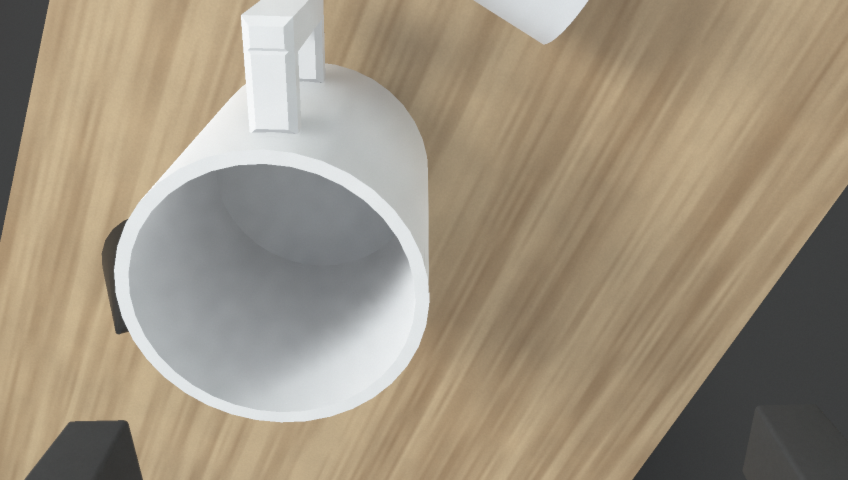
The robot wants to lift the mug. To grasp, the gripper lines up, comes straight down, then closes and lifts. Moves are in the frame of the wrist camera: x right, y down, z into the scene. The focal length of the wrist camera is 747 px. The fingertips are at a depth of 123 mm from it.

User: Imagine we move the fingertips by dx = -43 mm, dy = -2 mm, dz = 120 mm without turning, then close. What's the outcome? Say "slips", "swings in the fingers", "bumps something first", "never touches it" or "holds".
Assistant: slips

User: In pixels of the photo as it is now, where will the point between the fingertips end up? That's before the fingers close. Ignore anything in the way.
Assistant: (299, 337)

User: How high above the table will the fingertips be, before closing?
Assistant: 48 mm
